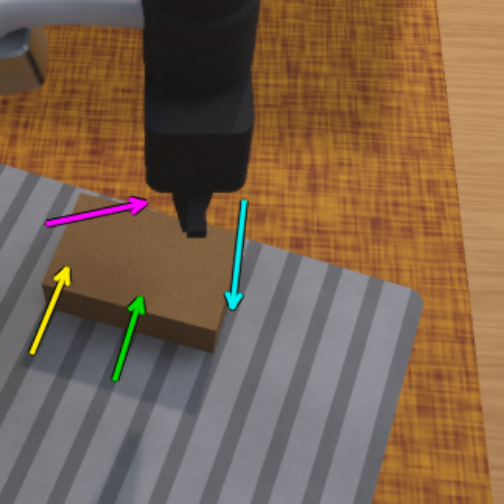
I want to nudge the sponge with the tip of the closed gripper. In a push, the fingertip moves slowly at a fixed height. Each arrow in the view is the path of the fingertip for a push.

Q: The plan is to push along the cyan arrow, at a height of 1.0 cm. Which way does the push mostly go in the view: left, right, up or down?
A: down

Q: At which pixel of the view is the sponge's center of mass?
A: (145, 271)

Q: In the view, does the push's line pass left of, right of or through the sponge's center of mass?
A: Right of it

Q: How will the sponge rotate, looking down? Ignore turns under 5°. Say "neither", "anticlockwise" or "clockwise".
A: clockwise
